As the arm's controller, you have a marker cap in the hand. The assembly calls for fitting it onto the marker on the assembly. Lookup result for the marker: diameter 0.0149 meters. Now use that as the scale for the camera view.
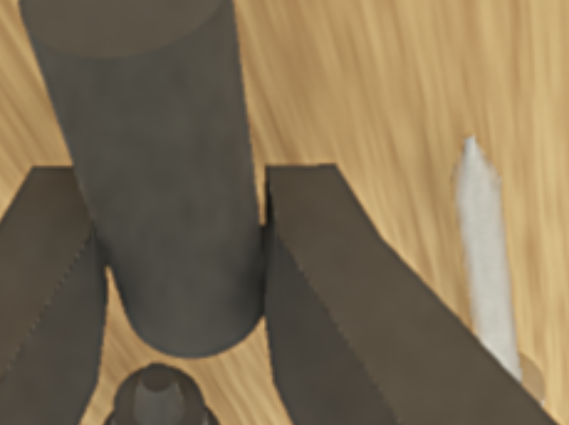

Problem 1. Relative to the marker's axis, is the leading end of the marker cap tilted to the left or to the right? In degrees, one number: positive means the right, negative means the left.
+7.1

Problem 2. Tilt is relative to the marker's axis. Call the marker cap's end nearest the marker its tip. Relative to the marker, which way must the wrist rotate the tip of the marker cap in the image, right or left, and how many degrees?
Left, 7.1 degrees

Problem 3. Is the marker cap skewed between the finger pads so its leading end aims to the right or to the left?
Right

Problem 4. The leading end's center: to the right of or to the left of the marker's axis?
Right

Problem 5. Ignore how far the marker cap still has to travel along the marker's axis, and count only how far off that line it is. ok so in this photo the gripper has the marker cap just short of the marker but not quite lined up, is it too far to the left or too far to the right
too far to the right

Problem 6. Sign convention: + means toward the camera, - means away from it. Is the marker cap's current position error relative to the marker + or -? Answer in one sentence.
The error is -.

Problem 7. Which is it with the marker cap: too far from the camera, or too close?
Too far from the camera, 2.2 mm.
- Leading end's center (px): (195, 292)
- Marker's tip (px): (156, 376)
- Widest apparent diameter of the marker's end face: 33 px
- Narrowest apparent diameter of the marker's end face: 30 px
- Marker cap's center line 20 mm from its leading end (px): (172, 195)
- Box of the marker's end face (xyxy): [140, 361, 173, 392]
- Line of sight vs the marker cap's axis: 31.7°
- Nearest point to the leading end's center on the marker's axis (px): (152, 309)
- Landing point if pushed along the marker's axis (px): (195, 360)
